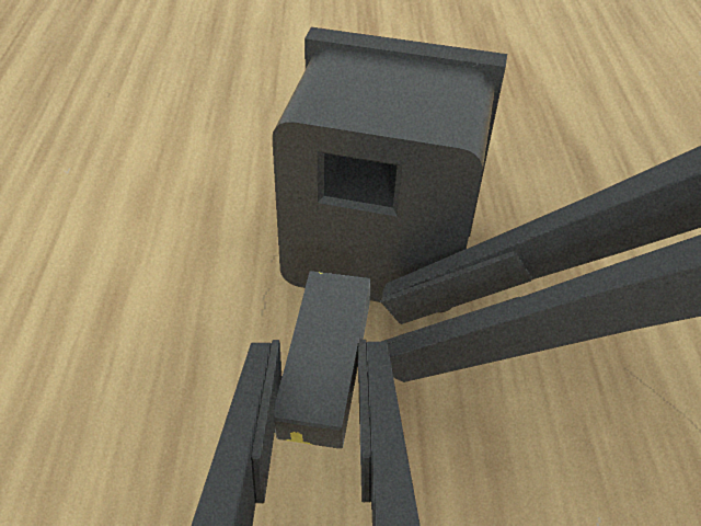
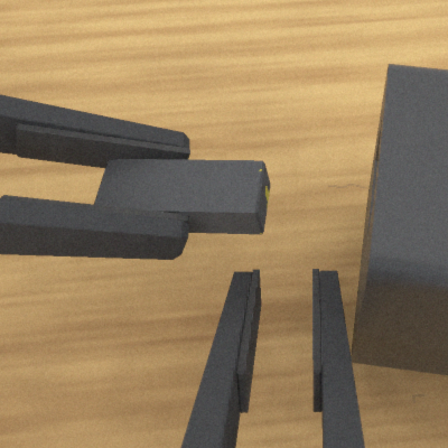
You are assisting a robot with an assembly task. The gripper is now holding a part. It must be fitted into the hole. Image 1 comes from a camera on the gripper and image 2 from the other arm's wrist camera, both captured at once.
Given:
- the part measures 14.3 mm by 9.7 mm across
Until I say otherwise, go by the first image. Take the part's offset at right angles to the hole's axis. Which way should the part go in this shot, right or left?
It should go left.
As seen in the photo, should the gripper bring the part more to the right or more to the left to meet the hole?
It should bring it more to the left.
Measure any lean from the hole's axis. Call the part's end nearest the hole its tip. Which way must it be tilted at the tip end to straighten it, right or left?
right
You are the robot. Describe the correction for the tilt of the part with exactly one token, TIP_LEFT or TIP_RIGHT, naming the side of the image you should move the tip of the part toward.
TIP_RIGHT
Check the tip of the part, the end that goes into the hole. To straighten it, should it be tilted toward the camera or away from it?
Away from it
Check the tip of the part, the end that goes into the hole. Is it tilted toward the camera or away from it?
Toward the camera
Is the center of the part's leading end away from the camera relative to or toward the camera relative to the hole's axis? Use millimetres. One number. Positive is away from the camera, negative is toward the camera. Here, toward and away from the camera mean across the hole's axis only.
10.6
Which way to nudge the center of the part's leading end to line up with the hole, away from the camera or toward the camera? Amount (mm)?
toward, 10.6 mm
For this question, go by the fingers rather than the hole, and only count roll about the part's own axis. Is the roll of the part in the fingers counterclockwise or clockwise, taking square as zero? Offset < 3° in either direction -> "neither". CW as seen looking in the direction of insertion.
neither
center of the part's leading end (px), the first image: (340, 285)
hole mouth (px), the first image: (358, 184)
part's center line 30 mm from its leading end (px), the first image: (315, 397)
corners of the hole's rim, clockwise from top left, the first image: (322, 156), (396, 168), (392, 211), (322, 199)
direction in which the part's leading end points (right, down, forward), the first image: [0.17, -0.77, 0.62]
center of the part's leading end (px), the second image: (264, 197)
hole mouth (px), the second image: (374, 178)
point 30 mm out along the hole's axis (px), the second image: (238, 163)
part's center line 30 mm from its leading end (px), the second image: (141, 195)
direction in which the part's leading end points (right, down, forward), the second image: [0.99, 0.02, -0.12]
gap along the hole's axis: 24.6 mm
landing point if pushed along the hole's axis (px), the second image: (369, 210)
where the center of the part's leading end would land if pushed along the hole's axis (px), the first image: (362, 218)
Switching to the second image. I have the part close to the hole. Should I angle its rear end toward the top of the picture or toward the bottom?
Top
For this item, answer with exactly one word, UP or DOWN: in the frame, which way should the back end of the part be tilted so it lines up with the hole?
UP
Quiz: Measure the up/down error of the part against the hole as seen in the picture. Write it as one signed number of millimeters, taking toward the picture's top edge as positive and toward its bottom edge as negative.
-7.1 mm
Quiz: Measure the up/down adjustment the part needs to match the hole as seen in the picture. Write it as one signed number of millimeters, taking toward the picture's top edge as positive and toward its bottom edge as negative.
+7.1 mm
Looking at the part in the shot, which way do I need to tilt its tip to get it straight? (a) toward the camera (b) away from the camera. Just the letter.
b
